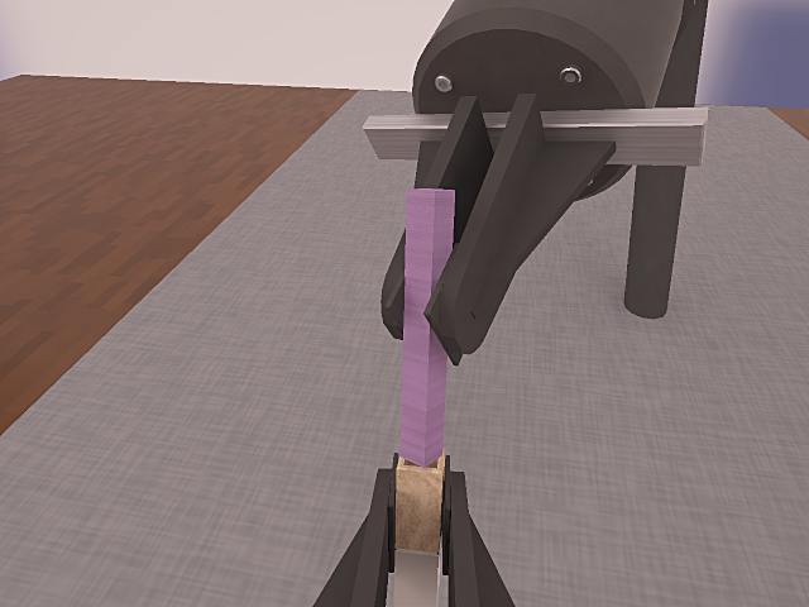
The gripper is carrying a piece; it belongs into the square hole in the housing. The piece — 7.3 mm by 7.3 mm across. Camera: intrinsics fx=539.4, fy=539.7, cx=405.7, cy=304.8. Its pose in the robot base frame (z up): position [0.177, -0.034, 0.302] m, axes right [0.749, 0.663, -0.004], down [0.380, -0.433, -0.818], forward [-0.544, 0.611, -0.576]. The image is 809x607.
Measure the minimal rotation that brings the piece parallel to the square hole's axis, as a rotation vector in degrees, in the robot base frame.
[2, 1, 0]
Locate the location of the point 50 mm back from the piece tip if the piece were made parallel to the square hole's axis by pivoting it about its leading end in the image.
[428, 251]
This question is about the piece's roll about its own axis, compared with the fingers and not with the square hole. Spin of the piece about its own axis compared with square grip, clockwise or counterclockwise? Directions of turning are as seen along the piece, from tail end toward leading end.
Clockwise
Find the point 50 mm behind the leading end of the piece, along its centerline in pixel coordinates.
[429, 249]
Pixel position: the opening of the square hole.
[421, 457]
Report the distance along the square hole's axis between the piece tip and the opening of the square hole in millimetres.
3.7 mm
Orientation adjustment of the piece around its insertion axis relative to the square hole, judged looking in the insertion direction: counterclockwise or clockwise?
counterclockwise
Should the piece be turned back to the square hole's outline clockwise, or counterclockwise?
counterclockwise
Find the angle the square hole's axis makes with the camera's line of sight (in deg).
57°
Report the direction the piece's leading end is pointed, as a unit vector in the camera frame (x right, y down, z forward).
[-0.03, 0.97, 0.25]
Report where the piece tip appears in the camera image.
[421, 456]
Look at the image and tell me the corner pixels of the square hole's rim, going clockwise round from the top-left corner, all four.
[407, 447], [439, 449], [437, 468], [403, 465]
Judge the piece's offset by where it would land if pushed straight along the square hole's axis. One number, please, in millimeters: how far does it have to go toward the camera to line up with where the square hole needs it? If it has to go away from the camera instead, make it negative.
-5.4 mm
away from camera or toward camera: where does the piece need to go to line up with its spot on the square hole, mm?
away from camera, 5.4 mm
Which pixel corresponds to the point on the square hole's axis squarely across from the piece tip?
[422, 444]
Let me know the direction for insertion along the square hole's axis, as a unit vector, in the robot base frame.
[0.19, -0.25, -0.95]
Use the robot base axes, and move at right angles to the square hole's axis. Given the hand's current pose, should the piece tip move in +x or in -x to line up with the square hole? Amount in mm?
-x, 3.1 mm
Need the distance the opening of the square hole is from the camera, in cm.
14.1 cm
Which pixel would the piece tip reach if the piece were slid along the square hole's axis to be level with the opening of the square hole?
[420, 469]
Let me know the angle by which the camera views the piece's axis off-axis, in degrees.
60°
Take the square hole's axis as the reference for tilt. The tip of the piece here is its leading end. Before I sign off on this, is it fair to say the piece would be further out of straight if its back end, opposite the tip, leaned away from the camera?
Yes
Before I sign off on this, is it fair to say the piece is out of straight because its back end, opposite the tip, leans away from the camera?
Yes
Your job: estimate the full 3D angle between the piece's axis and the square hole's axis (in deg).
2°
